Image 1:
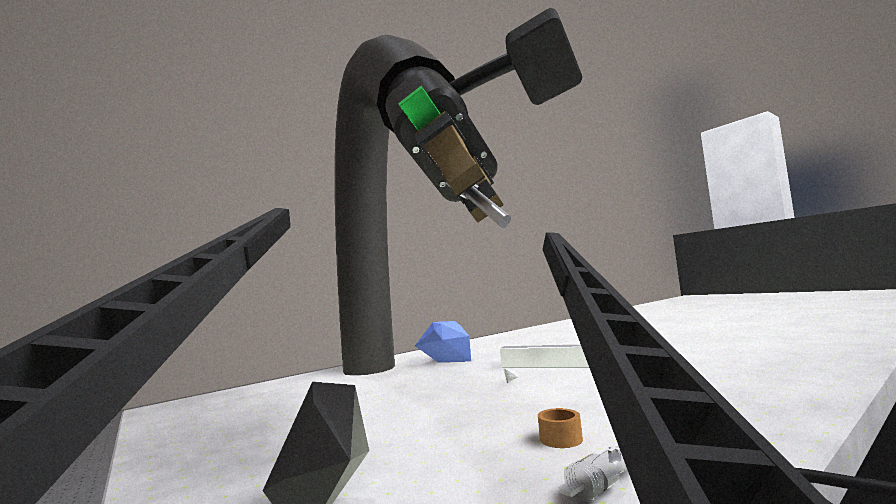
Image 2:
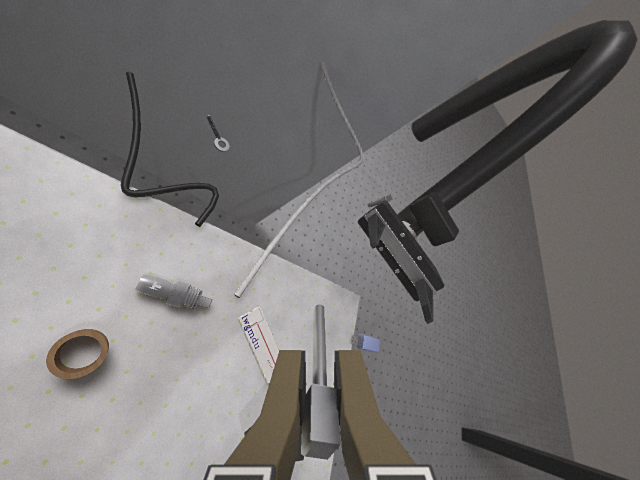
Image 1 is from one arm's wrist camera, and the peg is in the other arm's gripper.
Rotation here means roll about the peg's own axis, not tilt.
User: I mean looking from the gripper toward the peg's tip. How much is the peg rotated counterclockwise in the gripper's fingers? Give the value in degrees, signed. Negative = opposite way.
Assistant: -20
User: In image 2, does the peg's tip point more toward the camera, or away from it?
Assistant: away
